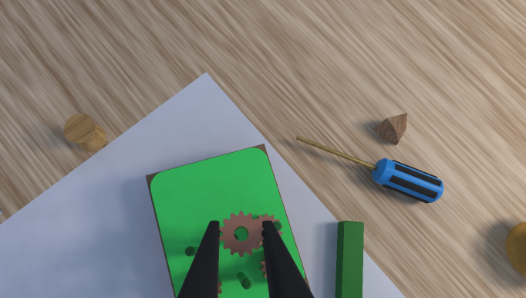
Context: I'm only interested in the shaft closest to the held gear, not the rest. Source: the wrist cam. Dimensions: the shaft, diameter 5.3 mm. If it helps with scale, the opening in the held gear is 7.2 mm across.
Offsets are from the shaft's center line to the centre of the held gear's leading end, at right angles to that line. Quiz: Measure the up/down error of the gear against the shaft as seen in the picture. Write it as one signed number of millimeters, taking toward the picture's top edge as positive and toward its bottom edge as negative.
+2 mm

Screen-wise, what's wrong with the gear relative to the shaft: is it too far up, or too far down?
It's too far up on the screen.

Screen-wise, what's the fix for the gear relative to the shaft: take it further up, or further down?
Take it further down on the screen.

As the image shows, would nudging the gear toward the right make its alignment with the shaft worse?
Yes

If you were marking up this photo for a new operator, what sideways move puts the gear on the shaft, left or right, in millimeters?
Left, 3 mm
